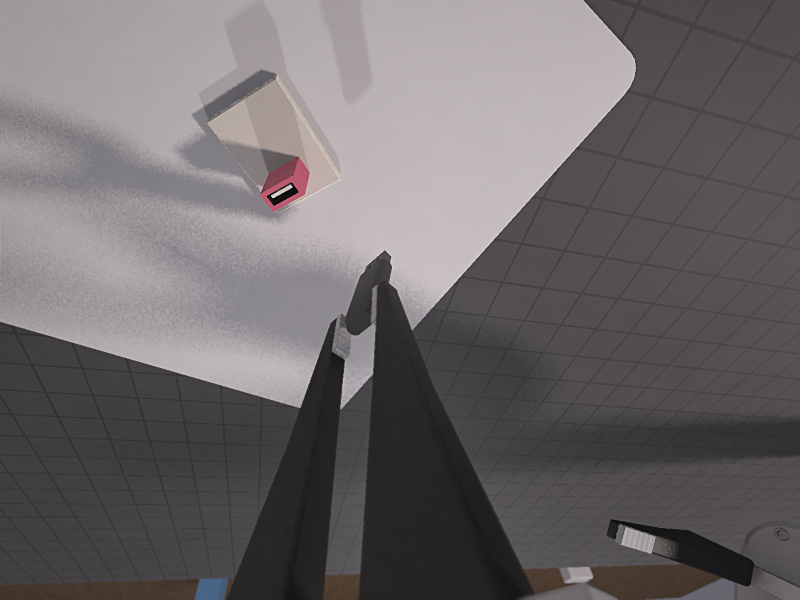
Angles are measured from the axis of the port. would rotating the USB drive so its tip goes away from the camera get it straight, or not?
no
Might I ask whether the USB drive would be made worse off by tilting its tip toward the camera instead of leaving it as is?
No
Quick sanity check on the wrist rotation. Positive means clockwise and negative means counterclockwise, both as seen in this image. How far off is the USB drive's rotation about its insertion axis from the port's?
-16°
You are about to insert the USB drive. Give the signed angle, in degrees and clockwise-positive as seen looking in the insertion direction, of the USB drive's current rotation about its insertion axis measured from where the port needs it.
-16°
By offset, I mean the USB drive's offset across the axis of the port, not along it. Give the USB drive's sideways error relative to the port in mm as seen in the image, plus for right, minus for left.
+42.4 mm
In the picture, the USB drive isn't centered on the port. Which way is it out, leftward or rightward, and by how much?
Rightward, 42.4 mm
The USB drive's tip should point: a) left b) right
a
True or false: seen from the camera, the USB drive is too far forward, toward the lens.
False
